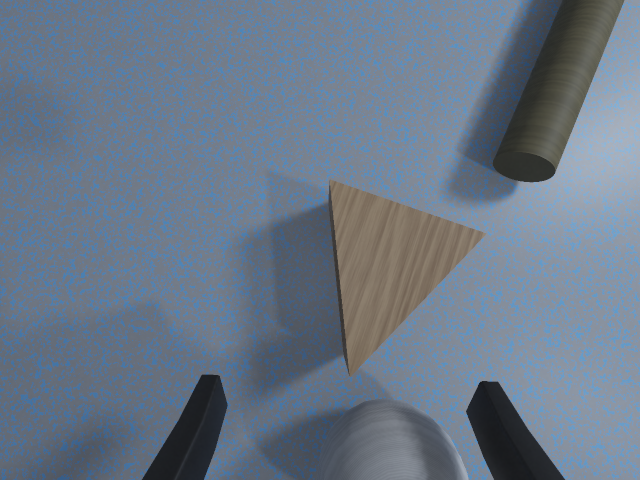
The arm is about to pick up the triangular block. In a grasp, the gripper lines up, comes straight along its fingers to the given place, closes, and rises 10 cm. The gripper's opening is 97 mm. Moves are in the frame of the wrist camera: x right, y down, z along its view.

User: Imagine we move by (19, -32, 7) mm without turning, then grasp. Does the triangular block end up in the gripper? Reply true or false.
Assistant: false
